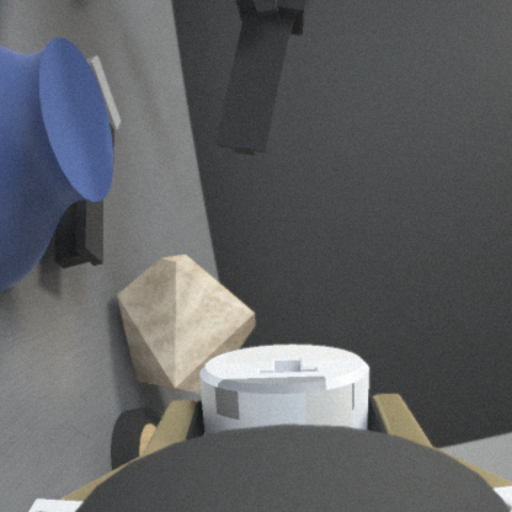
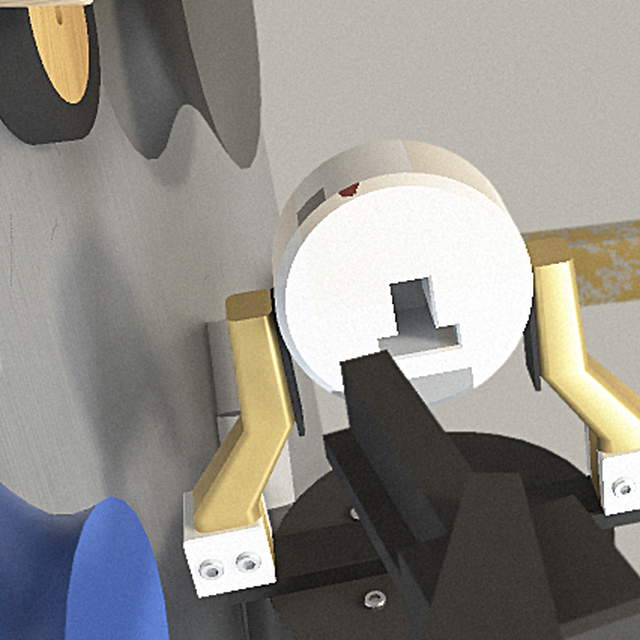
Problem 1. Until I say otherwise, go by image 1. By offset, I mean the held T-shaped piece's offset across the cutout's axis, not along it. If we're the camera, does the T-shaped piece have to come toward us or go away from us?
toward us
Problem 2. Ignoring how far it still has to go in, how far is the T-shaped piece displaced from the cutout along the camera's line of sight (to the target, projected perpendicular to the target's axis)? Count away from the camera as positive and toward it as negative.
+19.2 mm
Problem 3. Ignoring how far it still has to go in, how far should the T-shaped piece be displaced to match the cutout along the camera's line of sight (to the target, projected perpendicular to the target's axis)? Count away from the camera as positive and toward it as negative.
-19.2 mm
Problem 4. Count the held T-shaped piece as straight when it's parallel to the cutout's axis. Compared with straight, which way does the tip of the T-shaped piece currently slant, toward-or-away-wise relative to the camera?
Away from the camera
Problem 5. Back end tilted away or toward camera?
toward
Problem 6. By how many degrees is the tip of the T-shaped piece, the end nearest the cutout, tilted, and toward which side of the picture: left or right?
12° to the left
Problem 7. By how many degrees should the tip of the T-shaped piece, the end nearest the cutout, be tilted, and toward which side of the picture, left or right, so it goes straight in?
12° to the right
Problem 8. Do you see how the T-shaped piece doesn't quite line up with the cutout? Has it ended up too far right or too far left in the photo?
It's ended up too far left.
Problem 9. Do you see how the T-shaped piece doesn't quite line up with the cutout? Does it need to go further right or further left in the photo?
It needs to go further right.
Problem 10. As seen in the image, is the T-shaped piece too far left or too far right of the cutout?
Too far left
